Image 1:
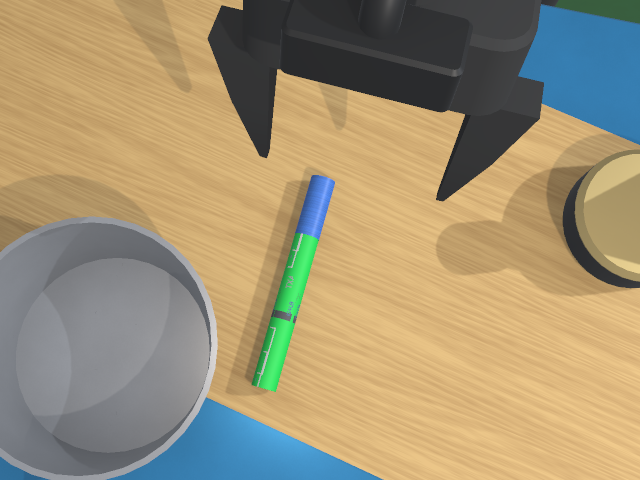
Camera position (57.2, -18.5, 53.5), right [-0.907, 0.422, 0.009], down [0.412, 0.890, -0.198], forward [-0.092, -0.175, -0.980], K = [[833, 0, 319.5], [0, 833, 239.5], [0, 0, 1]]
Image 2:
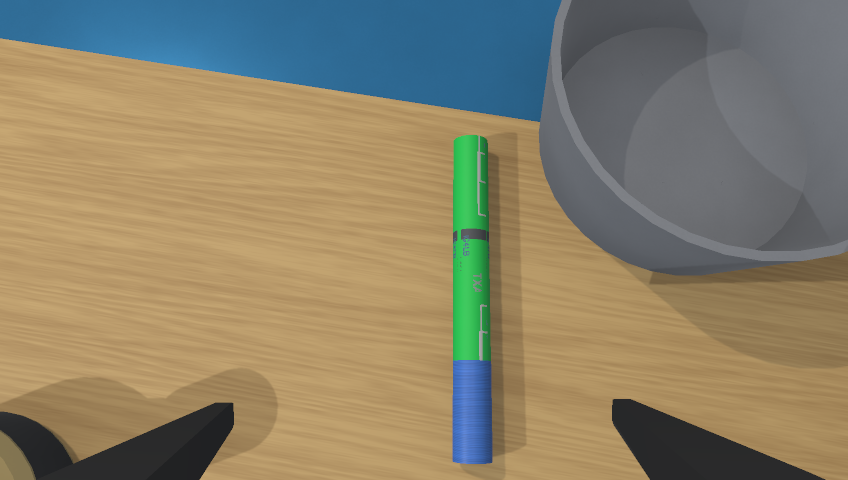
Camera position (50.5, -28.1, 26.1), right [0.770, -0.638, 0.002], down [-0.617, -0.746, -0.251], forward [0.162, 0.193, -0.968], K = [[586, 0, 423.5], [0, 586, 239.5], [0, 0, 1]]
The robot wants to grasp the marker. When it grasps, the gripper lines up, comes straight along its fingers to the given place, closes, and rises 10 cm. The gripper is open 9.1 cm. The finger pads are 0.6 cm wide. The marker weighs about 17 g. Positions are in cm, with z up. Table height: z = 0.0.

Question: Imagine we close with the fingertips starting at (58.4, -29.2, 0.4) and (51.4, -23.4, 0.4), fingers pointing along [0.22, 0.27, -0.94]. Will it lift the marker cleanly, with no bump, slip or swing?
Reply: Yes.
